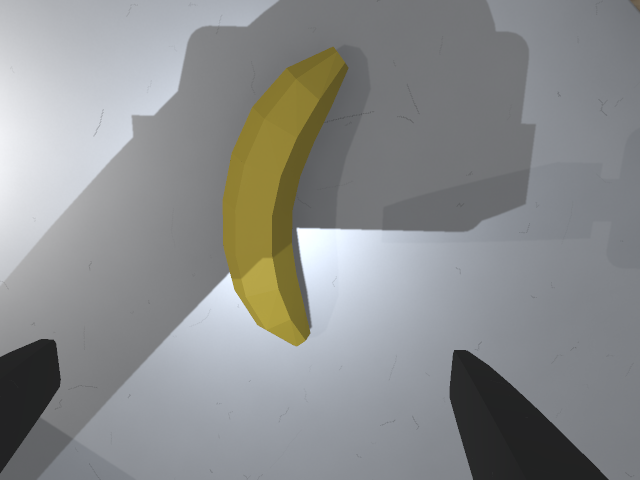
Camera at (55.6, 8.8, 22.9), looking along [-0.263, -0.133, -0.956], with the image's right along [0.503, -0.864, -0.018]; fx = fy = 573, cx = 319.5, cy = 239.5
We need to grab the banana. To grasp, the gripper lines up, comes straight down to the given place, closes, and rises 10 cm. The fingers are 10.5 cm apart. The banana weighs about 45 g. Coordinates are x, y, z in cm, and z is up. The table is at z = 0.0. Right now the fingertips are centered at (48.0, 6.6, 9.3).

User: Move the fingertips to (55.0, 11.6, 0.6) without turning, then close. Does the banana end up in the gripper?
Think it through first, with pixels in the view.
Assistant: Open fingertips: (115, 36) and (399, 42)
Their height above the table: 0.6 cm
Way in: clear.
The fingers overlap it by 0.5 cm from their tips.
They only catch its edge, so the first finger pushes it aside.
Answer: No.

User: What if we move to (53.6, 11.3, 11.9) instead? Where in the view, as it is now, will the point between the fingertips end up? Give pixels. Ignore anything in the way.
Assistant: (160, 93)

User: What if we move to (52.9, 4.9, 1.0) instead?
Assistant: (381, 181)

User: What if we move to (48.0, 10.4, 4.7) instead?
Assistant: (173, 245)

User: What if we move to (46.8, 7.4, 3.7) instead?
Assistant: (241, 304)

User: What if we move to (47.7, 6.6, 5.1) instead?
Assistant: (266, 308)

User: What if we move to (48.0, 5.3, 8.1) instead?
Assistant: (299, 366)
